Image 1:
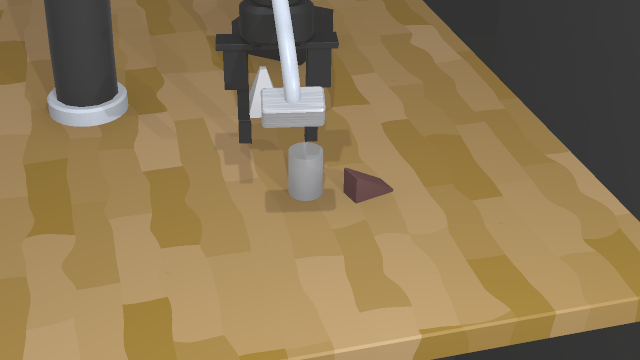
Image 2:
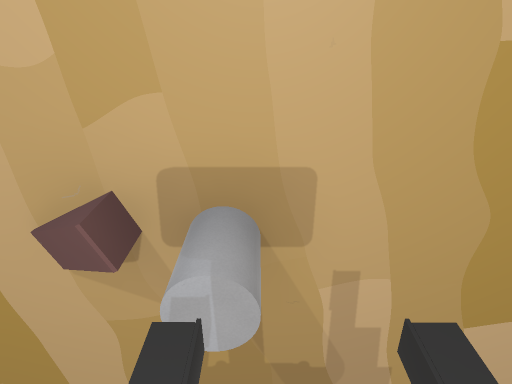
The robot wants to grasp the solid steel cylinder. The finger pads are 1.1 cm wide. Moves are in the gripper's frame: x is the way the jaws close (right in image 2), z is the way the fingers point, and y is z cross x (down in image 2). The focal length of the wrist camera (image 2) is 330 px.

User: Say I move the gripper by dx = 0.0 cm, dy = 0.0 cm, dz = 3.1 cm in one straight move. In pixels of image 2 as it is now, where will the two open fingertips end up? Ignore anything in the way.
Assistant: [217, 260] and [365, 260]

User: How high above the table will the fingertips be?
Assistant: 3.9 cm

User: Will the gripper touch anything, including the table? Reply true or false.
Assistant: true

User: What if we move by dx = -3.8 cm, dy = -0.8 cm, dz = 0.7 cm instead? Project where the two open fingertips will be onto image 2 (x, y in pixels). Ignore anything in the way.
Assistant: [63, 289] and [251, 289]

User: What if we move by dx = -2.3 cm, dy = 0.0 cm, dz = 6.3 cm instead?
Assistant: [173, 215] and [290, 215]

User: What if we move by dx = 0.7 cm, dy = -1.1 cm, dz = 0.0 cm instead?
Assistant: [227, 300] and [437, 300]
